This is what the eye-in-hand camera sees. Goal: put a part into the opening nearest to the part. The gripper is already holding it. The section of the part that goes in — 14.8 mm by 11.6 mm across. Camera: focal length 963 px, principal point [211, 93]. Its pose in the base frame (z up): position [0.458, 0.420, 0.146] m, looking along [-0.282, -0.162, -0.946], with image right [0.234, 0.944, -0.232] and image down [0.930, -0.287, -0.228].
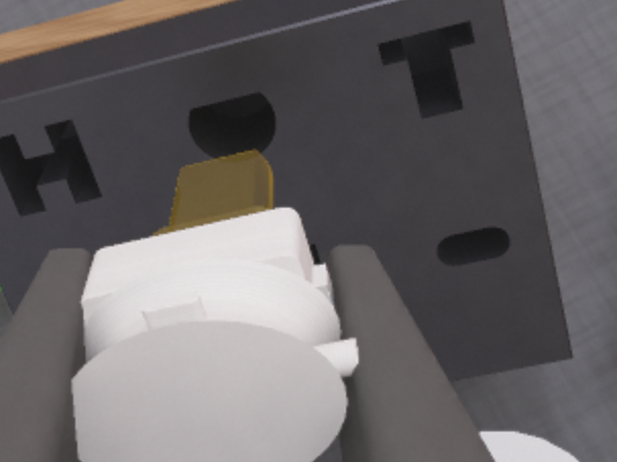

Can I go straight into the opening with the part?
Yes. It's lined up and straight, so guide it straight in.

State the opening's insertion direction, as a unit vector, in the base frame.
[-0.62, 0.03, -0.79]

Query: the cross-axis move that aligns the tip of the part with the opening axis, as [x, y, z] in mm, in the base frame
[-0.2, 0.0, 0.1]
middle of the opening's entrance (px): [232, 123]
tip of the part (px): [226, 180]
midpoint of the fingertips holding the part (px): [210, 290]
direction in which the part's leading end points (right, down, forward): [0.07, -0.40, 0.91]
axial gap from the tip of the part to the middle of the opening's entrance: 20 mm
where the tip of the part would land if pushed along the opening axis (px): [232, 124]
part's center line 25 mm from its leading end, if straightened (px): [216, 272]
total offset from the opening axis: 0 mm
